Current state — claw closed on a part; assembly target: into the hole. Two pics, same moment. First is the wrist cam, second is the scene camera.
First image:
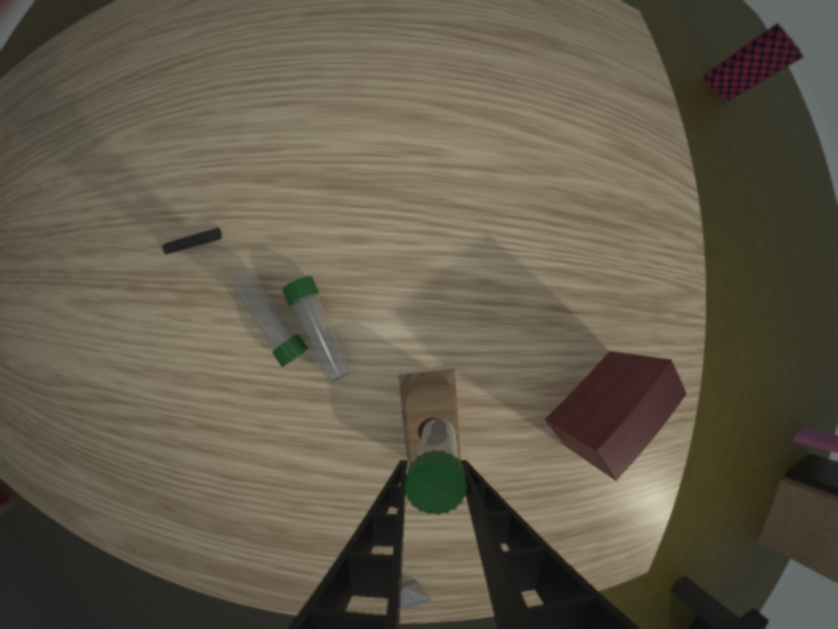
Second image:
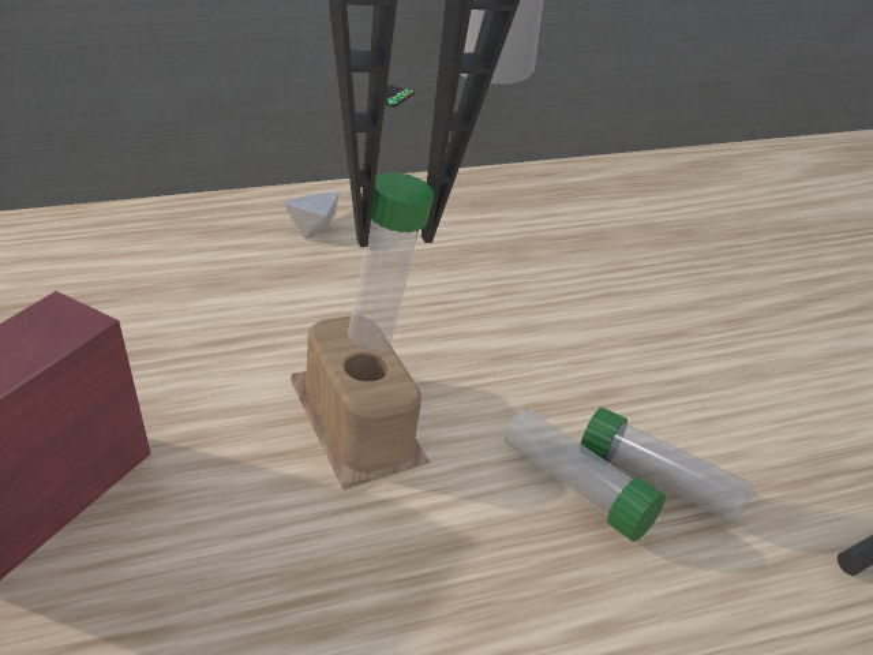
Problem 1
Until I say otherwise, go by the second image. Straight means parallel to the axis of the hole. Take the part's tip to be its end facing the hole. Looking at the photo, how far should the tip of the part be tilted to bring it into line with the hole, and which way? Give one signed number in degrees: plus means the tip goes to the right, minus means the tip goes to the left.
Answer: 5.5°

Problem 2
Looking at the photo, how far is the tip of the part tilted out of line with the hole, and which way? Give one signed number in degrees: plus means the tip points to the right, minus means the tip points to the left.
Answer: -5.5°

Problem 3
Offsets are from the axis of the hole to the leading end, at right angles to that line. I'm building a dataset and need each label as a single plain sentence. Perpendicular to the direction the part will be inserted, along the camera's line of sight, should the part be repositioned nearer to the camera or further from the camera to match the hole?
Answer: It should be repositioned further from the camera.

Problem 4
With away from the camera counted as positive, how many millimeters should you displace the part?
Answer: 7.1 mm
